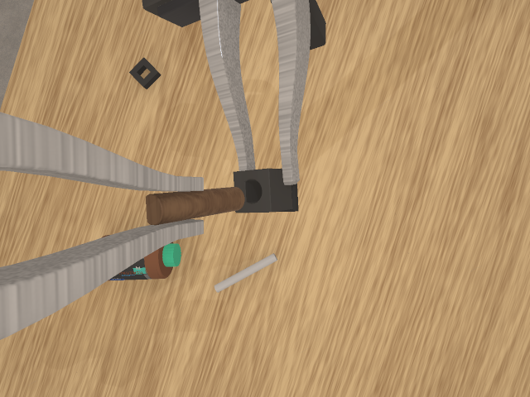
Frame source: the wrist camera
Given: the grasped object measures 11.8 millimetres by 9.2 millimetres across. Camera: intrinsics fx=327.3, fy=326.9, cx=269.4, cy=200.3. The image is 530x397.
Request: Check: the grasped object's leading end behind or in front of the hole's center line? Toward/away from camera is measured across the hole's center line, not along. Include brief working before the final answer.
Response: Tip at (235, 198), hole at (251, 191)
Gap along the axis ≈ 8.1 mm
Pushed straight in, it lands at (244, 198)
Its miss has a component of 6.9 px away from the viewer
Scale that way ≈ 1.64 px/mm
Offset = 6.9 / 1.64 = 4.2 mm
Answer: behind

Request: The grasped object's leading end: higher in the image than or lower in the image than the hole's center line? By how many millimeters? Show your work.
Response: Tip at (235, 198), hole at (251, 191)
Gap along the axis ≈ 8.1 mm
Pushed straight in, it lands at (244, 198)
Its miss has a component of 6.3 px toward the bottom of the picture
Scale that way ≈ 1.96 px/mm
Offset = 6.3 / 1.96 = 3.2 mm
Answer: 3.2 mm lower

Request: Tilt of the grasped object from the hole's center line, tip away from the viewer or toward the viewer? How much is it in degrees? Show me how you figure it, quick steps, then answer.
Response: If it were straight, the grasped object would be seen about 36° from end-on
It's seen about 39° from end-on
Its rear end leans 39 - 36 = 3° away from the viewer, so its tip points toward the viewer
Answer: 3° toward

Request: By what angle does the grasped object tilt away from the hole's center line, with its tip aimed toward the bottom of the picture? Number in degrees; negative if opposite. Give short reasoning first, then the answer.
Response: Tip at (235, 198)
30 mm back along its center line: (190, 204)
If it were straight, that would be at (193, 201)
The difference has a component of 3.2 px toward the bottom of the picture
At about 2.41 px/mm, that's 3.2 / 2.41 = 1.3 mm
Its rear end leans asin(1.3 / 30) = 2° that way, so its tip points toward the top of the picture
Answer: -2

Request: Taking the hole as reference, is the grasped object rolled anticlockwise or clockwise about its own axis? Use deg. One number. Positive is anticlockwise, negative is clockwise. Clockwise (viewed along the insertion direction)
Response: -4

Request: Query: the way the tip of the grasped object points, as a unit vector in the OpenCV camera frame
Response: [0.54, -0.09, 0.83]

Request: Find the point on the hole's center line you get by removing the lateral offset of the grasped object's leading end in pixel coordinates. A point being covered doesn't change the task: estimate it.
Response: (242, 191)
